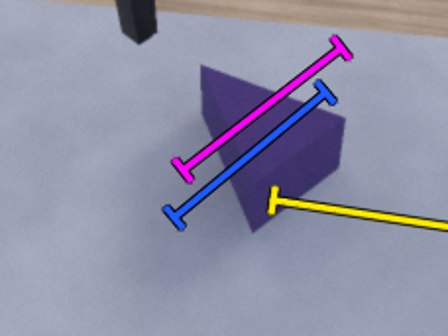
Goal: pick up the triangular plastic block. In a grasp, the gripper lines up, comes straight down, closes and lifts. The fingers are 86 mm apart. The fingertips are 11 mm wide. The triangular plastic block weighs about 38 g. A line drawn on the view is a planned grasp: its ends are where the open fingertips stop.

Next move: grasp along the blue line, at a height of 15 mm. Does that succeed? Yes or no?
Yes
